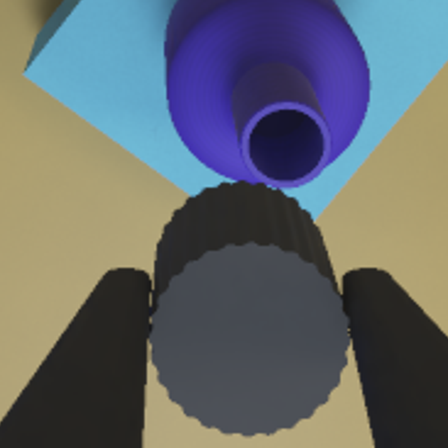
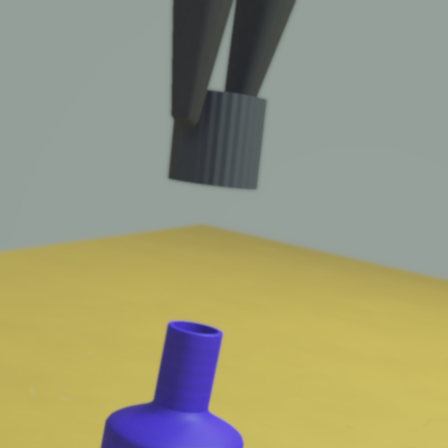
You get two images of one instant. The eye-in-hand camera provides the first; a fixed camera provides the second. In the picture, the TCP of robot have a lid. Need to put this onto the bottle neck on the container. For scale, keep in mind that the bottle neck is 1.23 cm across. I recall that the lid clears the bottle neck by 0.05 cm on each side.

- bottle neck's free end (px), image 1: [286, 145]
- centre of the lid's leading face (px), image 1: [241, 264]
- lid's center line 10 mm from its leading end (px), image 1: [245, 302]
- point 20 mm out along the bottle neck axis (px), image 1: [305, 206]
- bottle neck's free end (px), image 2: [195, 327]
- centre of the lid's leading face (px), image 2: [212, 184]
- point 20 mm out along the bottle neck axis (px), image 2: [212, 239]
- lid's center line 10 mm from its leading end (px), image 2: [217, 135]
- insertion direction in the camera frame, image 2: [-0.21, 0.97, 0.15]
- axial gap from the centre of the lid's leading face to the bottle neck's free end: 32.1 mm
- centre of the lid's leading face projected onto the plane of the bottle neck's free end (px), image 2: [184, 333]
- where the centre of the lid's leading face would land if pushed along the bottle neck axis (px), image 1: [223, 154]

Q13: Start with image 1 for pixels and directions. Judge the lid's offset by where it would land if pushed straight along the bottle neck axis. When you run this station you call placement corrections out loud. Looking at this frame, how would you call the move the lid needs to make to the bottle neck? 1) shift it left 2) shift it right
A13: 2

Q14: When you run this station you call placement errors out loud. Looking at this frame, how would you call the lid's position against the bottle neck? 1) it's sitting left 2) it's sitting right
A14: 1

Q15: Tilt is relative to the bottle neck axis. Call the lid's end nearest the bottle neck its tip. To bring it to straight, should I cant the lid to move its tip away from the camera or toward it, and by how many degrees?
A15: Tip toward the camera, 4.8°

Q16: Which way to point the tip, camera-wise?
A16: Toward the camera.
